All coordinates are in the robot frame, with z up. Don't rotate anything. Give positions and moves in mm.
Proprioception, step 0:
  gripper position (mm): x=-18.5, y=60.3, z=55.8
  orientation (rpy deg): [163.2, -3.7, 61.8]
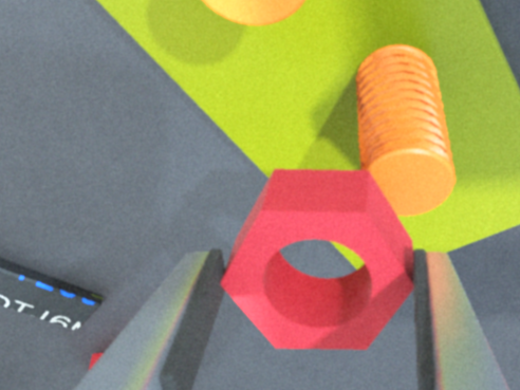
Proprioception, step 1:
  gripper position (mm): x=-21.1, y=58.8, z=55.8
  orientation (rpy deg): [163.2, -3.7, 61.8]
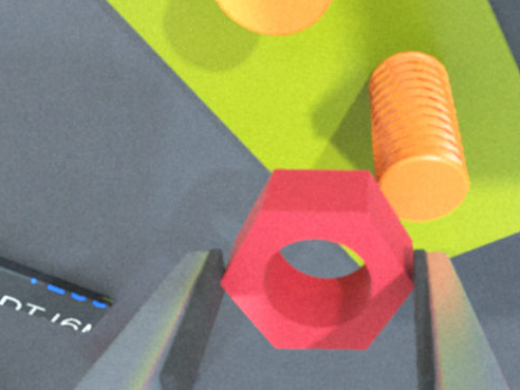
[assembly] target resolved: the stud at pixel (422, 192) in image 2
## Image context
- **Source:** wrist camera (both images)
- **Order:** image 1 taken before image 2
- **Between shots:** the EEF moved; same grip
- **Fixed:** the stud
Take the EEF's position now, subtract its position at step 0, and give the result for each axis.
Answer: x=-2.6, y=-1.5, z=0.0
